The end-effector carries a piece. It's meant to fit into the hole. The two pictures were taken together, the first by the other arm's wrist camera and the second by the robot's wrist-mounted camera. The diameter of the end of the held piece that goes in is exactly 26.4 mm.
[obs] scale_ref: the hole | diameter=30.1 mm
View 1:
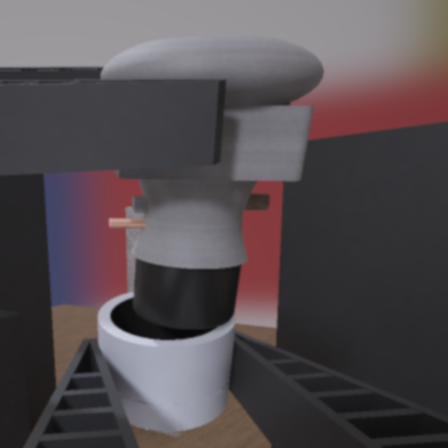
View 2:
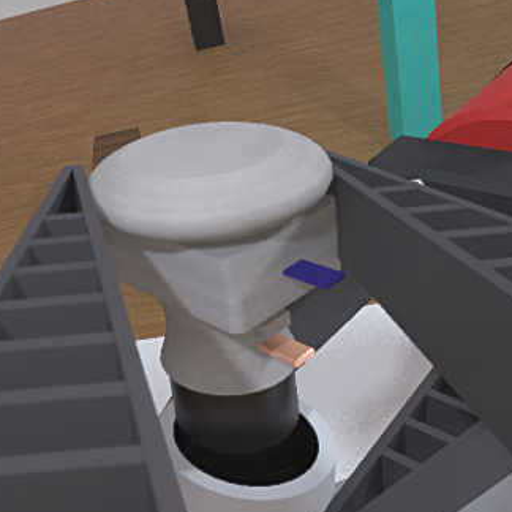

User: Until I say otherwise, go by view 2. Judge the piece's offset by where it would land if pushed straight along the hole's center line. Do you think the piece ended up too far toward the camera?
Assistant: No
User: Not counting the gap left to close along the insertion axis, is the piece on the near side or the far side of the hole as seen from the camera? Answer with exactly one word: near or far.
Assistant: far
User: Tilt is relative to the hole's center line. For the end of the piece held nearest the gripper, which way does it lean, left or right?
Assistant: left
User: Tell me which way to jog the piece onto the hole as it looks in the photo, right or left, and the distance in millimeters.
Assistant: Right, 2 millimeters
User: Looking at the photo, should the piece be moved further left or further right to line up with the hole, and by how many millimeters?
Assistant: Further right, 2 mm
